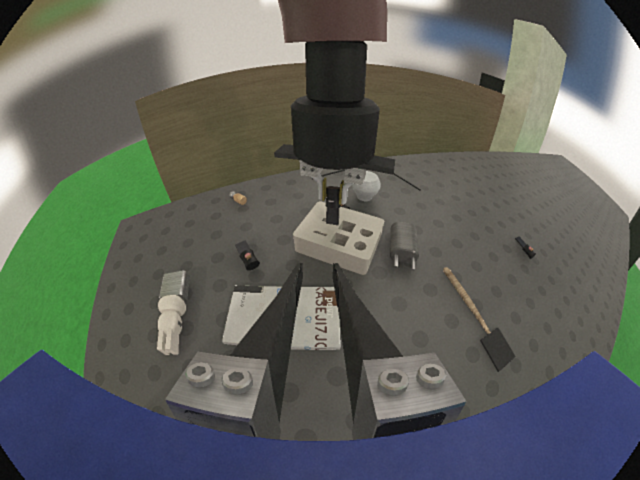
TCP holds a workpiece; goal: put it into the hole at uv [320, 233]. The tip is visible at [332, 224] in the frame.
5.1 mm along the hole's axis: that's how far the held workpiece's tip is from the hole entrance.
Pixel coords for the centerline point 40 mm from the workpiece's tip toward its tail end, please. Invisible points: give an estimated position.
[333, 188]

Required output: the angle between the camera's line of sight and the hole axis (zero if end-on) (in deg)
46°

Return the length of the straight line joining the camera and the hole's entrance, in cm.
25.1 cm

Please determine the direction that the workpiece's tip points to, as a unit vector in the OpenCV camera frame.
[0.00, 0.88, 0.47]

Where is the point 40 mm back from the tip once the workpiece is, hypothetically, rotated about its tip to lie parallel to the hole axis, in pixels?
[333, 193]

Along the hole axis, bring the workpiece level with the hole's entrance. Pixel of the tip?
[332, 227]

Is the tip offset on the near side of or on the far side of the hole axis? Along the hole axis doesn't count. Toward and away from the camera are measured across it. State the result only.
Far side

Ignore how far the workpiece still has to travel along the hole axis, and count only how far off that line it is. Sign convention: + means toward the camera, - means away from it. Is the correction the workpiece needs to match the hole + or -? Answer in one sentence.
The correction is +.

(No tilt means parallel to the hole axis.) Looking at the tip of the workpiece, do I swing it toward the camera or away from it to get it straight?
Away
